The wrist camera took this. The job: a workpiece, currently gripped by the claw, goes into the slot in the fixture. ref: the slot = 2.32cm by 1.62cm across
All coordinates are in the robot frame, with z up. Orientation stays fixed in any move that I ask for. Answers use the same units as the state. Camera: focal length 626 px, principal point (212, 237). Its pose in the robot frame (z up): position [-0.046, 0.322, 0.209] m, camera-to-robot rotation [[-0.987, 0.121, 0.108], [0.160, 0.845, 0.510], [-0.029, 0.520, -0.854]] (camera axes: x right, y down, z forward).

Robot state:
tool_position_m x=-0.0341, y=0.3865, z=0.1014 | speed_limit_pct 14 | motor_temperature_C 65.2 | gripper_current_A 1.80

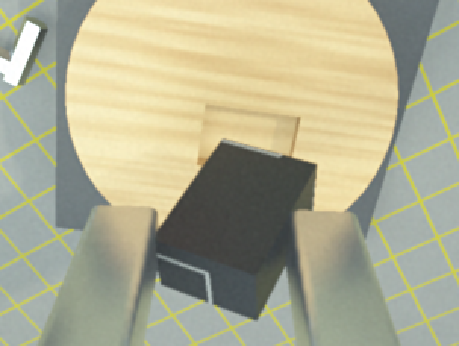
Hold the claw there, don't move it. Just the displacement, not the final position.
x=0.0000, y=0.0000, z=0.0000

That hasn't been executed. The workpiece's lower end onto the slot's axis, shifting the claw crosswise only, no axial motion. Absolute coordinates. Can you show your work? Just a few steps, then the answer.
Now at x=-0.0341, y=0.3865, z=0.1014
Move by x=0.0042, y=-0.0014, z=0.0000
x: -0.0341 + 0.0042 = -0.0299
y: 0.3865 - 0.0014 = 0.3851
z: 0.1014 + 0.0000 = 0.1014
=> x=-0.0299, y=0.3851, z=0.1014
